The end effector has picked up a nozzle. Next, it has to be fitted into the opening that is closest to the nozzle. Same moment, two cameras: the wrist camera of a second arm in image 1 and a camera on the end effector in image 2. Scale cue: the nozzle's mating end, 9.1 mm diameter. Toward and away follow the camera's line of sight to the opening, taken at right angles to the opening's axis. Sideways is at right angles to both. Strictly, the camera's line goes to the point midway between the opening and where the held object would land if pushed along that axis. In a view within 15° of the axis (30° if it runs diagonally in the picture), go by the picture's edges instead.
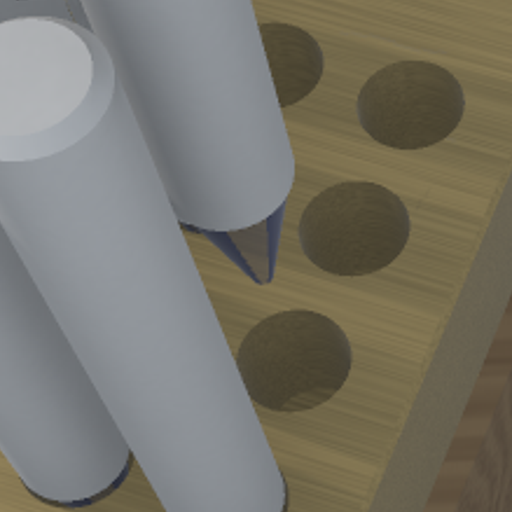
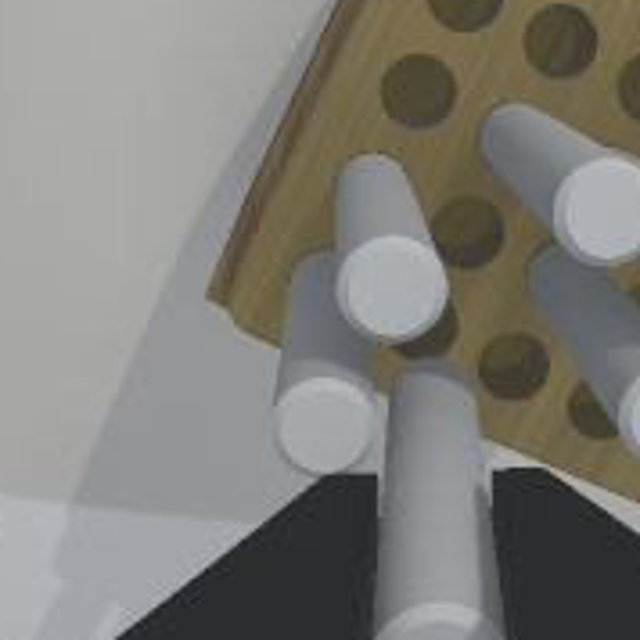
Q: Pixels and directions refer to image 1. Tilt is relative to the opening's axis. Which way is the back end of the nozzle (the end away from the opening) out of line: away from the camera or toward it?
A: Toward it
